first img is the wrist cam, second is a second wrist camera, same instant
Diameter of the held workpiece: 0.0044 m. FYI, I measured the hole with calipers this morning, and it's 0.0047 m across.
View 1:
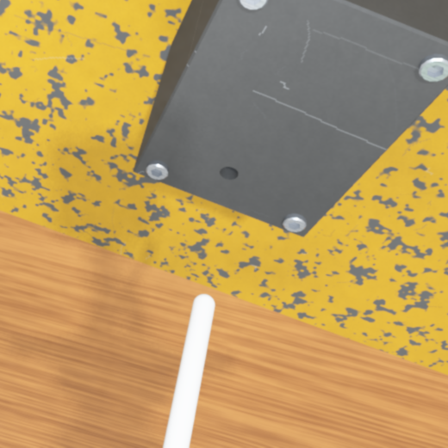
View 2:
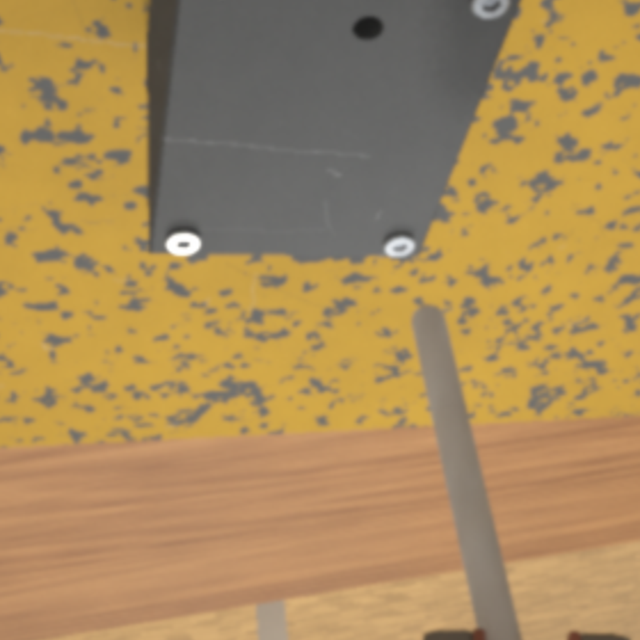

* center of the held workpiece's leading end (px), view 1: [205, 296]
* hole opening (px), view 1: [229, 173]
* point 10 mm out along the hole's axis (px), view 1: [223, 202]
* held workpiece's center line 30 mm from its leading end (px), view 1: [178, 434]
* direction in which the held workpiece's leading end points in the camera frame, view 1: [0.26, -0.70, 0.66]
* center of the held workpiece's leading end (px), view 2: [425, 307]
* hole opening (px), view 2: [368, 28]
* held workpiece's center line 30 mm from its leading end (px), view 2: [477, 535]
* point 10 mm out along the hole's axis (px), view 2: [378, 73]
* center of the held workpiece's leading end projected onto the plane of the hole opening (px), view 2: [374, 75]
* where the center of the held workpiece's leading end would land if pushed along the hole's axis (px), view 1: [232, 146]
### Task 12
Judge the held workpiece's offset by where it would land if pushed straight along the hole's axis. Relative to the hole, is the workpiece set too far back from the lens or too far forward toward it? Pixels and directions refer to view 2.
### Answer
Too far back from the lens, 10 mm.
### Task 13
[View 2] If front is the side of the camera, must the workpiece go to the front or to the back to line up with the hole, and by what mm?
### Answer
To the front, 10 mm.
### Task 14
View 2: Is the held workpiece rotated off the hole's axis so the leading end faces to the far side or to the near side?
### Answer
near side
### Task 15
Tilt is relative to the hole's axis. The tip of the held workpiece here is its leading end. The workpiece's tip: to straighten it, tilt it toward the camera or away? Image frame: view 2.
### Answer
Away, by 3°.
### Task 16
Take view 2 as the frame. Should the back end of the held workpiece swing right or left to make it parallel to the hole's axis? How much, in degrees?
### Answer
0°
